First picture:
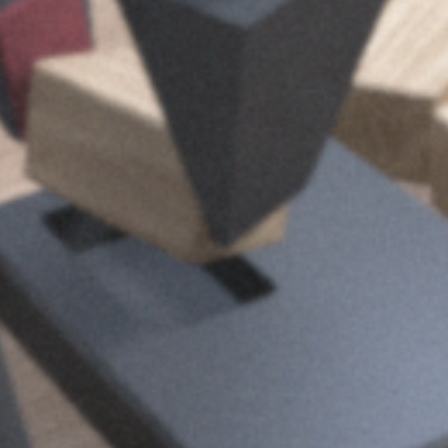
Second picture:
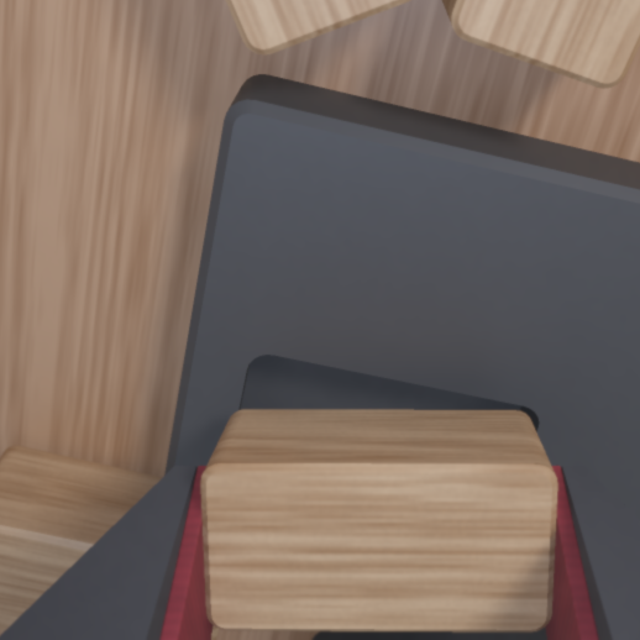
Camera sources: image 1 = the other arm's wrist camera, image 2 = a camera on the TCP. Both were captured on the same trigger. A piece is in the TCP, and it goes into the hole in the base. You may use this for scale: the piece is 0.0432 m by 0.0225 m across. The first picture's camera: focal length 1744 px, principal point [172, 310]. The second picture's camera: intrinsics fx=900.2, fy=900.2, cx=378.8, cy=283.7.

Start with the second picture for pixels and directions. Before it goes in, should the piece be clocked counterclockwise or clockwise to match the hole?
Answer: clockwise

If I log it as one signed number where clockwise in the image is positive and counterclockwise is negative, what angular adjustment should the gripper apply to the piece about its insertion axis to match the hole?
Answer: 13°

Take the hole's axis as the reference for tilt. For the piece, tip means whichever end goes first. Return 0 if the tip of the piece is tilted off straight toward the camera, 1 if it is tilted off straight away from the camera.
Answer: 1

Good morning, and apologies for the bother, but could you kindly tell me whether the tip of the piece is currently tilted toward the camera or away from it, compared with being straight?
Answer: Away
